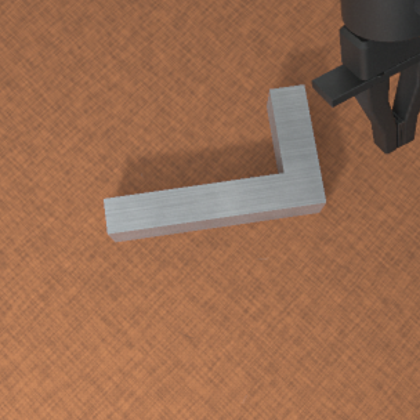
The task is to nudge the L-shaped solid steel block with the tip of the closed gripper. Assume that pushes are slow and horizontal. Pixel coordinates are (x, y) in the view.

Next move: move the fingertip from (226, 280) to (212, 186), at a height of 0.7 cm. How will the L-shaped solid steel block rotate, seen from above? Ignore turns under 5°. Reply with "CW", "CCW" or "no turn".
CW
